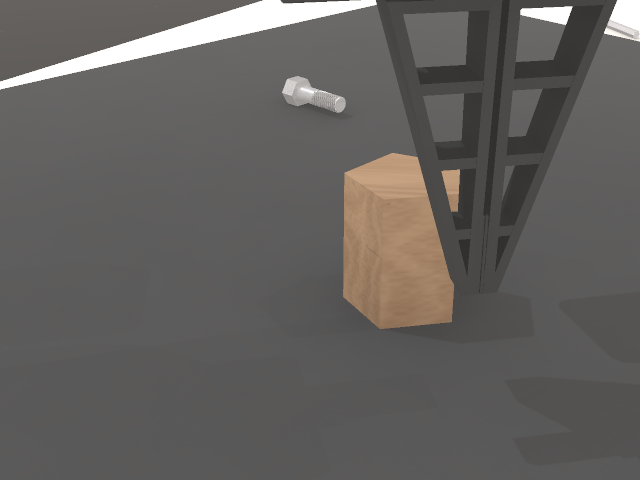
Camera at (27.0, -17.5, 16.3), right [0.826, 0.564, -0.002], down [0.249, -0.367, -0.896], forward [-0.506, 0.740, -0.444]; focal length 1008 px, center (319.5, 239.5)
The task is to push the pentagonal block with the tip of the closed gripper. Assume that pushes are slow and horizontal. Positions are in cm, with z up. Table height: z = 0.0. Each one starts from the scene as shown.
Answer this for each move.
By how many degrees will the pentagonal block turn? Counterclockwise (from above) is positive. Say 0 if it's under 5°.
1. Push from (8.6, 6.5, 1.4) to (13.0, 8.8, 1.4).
-36
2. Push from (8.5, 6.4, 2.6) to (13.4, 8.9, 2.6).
-37
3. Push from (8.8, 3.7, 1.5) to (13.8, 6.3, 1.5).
29
